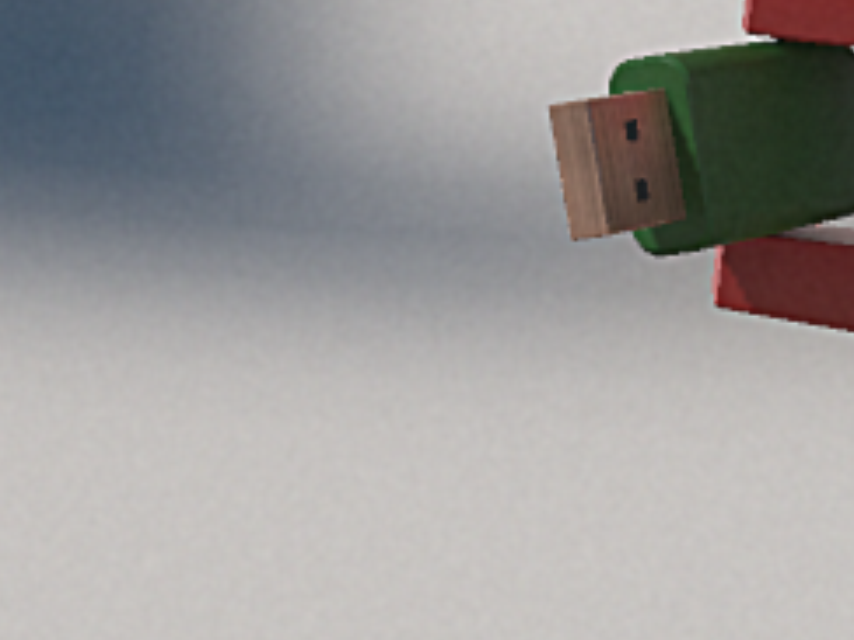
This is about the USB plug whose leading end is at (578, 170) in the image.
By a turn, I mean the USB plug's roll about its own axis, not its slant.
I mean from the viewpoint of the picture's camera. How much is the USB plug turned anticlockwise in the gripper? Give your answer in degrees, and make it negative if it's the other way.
16

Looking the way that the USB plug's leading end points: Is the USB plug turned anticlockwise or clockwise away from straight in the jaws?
clockwise
